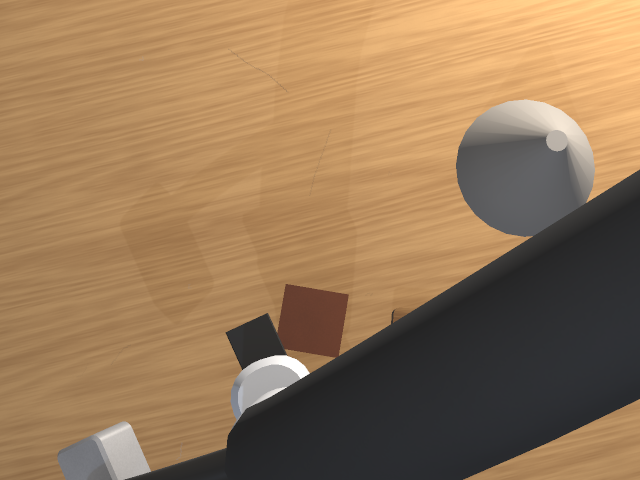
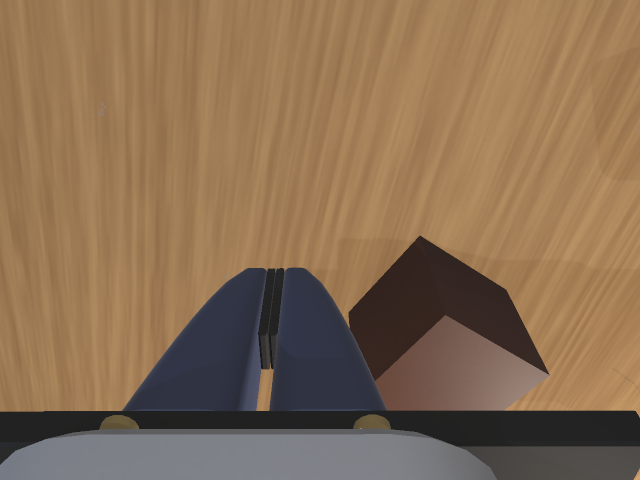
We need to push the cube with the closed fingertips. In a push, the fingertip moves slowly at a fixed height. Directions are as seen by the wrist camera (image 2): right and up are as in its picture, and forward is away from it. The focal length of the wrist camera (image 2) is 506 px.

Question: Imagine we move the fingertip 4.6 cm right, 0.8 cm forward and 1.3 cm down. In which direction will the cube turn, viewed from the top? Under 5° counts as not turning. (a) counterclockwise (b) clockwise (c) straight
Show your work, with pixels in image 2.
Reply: The push goes from [277, 284] to [466, 332].
In image 2, it goes mostly right.
The center of mass is at [437, 340]. Projected to the push's height, it's at [447, 376].
The push's line passes above the center of mass.
Pushing right, above the center of mass, turns it clockwise.
Answer: b

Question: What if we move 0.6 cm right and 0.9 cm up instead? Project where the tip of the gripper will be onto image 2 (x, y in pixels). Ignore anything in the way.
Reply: [301, 246]

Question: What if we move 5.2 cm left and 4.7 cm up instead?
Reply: [53, 82]

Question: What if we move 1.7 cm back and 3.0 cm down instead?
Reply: [269, 444]

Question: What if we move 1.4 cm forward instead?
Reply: [281, 279]

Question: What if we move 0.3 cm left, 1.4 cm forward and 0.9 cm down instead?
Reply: [269, 315]
